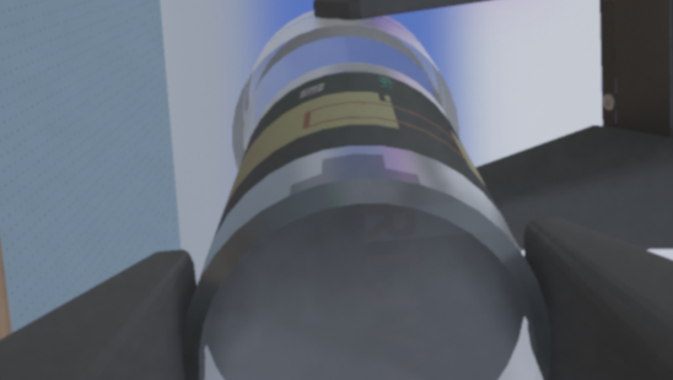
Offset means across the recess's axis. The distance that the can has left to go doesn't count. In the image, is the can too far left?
No
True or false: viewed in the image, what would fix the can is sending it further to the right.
False
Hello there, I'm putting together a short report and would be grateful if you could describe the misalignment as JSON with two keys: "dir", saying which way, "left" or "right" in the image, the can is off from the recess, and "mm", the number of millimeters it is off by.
{"dir": "right", "mm": 1.0}
